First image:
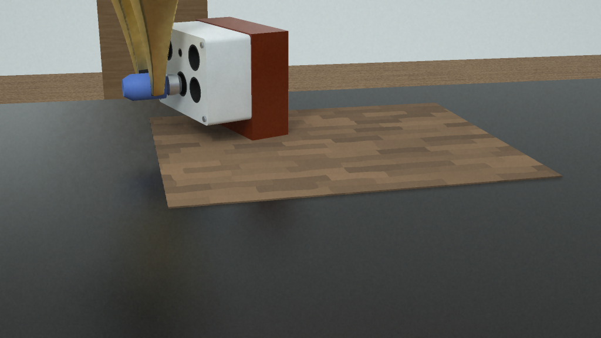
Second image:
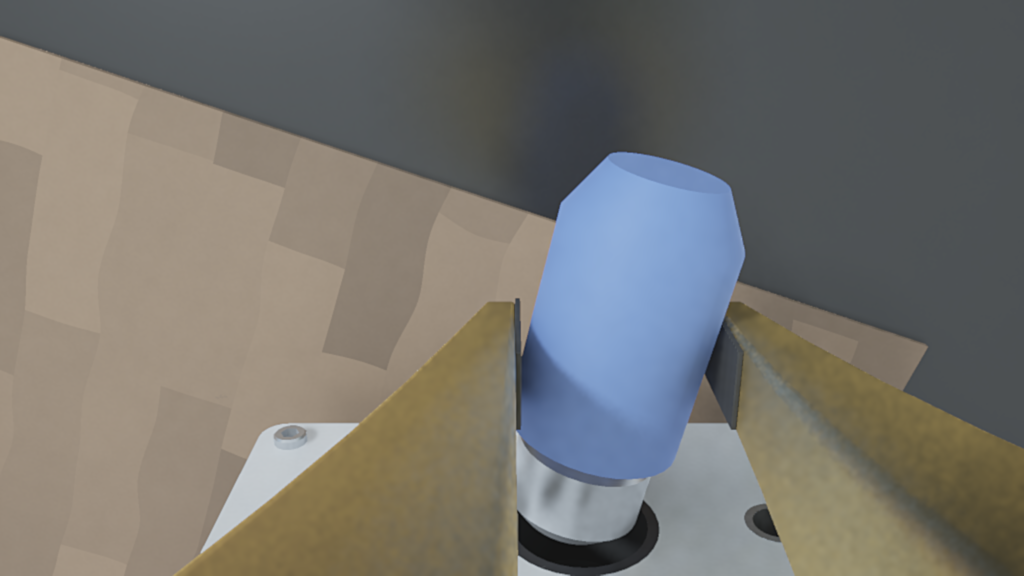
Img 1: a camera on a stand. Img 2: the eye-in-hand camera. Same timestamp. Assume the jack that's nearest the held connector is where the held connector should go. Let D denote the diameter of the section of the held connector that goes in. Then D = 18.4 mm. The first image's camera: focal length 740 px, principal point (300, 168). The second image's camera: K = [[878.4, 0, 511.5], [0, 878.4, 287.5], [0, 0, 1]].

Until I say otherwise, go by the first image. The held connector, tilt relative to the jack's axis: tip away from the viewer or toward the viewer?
Toward

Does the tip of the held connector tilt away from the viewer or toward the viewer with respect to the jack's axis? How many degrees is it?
Toward, 13°

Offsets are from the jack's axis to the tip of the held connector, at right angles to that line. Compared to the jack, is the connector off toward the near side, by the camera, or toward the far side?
Toward the near side, 1.9 mm.

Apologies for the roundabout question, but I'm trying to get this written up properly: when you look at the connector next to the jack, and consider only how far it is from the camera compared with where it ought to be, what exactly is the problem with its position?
It's too close to the camera

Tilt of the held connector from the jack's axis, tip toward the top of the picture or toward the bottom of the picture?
Down

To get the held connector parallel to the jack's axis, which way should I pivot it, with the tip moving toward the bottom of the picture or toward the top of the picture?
Up
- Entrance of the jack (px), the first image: (181, 83)
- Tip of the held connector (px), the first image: (180, 84)
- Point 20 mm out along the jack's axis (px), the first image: (160, 86)
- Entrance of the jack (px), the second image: (579, 522)
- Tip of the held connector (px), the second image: (566, 513)
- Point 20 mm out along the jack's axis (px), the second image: (583, 396)
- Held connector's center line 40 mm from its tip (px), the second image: (646, 246)
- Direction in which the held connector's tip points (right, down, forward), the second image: [-0.22, 0.91, 0.36]
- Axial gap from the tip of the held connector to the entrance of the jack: 1.9 mm
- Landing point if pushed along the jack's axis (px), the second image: (565, 524)
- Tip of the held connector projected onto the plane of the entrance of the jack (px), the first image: (182, 83)

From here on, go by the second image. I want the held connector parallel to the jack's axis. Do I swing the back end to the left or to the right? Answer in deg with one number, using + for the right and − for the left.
-13
